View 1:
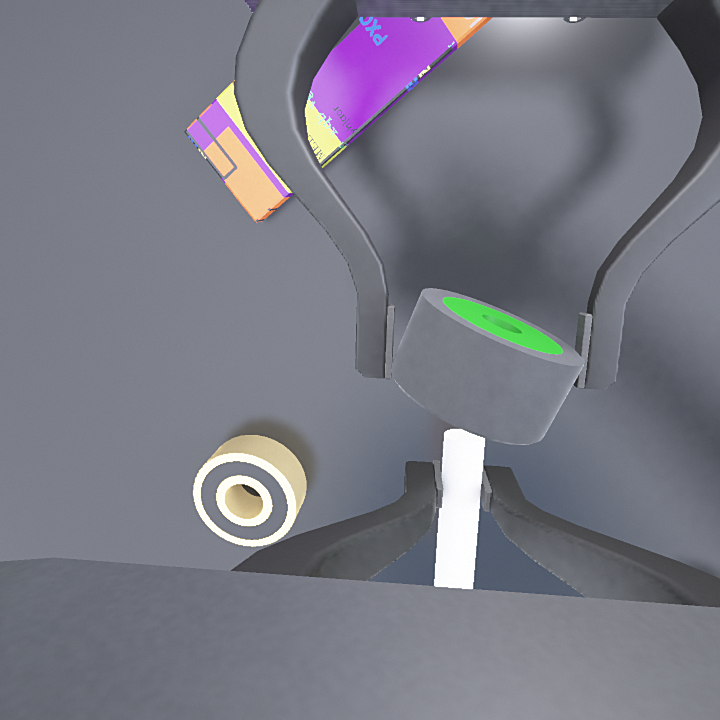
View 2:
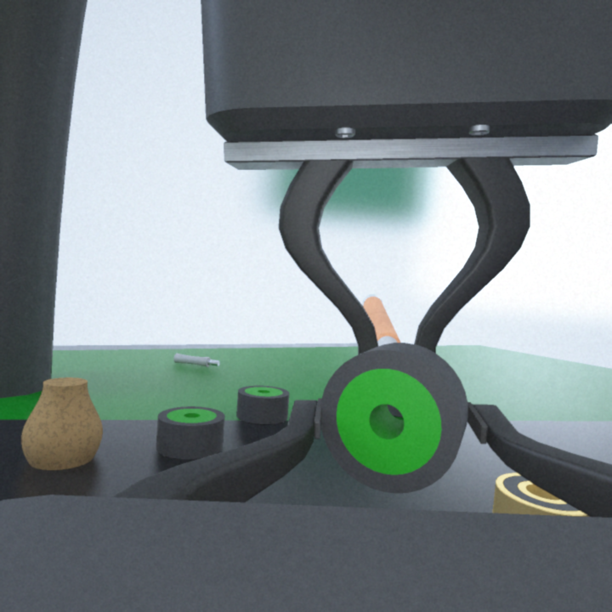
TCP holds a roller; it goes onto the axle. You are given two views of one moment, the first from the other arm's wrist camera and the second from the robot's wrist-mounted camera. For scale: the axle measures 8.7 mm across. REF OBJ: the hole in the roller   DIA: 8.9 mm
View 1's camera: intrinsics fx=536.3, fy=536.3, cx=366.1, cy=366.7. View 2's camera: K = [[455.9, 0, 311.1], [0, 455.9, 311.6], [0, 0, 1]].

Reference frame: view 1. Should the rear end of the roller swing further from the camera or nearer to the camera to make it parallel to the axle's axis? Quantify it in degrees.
further, 5.6 deg
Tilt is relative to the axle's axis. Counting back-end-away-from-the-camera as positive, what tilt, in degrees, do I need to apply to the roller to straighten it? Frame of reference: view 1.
5.6 degrees
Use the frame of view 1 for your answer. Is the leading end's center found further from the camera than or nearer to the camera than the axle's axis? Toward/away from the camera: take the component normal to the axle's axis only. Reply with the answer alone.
further
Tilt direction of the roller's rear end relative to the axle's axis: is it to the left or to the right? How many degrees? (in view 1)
right, 20.2 deg
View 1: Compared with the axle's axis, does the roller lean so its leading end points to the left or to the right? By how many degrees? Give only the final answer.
left, 20.2 deg
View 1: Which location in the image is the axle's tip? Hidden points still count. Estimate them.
(464, 435)
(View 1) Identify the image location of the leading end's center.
(465, 399)
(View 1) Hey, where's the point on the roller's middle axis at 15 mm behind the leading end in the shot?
(494, 338)
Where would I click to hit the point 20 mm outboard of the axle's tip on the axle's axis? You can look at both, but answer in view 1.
(471, 343)
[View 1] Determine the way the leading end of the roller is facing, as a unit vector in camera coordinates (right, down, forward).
[-0.35, 0.87, 0.34]
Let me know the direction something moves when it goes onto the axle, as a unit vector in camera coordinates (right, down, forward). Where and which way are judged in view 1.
[-0.03, 0.98, 0.20]
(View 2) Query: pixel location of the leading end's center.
(402, 404)
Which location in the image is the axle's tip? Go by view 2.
(400, 384)
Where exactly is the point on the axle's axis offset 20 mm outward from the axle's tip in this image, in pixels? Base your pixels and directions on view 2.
(409, 411)
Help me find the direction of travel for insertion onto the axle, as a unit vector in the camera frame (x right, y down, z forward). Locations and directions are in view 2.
[0.07, -0.19, 0.98]
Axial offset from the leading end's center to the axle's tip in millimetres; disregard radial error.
7.1 mm
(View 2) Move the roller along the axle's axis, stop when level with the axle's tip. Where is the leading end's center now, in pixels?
(399, 395)
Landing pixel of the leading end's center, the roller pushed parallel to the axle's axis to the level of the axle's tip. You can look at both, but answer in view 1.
(463, 430)
